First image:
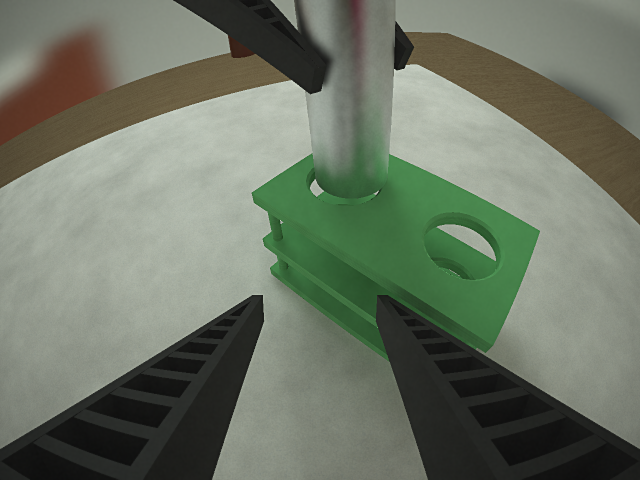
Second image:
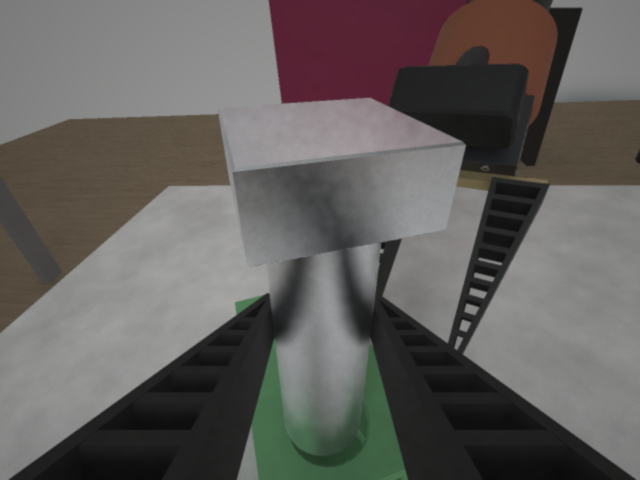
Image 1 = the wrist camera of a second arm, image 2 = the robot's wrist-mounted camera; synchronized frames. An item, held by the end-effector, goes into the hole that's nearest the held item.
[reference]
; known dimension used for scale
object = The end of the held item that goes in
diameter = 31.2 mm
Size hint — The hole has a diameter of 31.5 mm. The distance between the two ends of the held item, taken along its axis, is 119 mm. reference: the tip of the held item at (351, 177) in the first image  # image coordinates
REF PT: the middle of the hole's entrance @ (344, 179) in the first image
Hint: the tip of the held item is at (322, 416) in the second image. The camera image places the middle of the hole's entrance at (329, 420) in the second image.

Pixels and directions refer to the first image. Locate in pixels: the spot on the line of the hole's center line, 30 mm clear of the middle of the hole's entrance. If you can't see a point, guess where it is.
(346, 118)

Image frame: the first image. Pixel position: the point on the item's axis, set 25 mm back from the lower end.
(350, 128)

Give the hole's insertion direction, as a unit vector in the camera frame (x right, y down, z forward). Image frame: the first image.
[0.03, 0.66, 0.75]

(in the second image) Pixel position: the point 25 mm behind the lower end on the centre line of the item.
(322, 380)

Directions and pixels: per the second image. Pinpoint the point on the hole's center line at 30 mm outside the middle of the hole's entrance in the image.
(324, 377)

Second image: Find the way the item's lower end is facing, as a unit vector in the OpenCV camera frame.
[0.00, 0.84, 0.55]

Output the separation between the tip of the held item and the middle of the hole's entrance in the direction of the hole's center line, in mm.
1

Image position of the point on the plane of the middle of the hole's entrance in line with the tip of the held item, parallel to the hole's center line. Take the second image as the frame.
(322, 417)

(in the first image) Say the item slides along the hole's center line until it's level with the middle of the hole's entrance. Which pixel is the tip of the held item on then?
(351, 179)

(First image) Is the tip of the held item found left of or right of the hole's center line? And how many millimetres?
3 mm right

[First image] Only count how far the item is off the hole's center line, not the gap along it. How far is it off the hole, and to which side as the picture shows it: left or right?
3 mm to the right

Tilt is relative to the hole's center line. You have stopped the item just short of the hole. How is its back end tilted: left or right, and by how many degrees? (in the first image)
Left, 3°

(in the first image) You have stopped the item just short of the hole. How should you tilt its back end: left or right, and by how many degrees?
Right, 3°

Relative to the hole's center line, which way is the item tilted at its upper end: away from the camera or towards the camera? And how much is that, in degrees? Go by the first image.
3° towards

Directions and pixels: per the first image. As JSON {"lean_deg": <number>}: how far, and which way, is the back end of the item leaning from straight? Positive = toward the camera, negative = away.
{"lean_deg": 3}
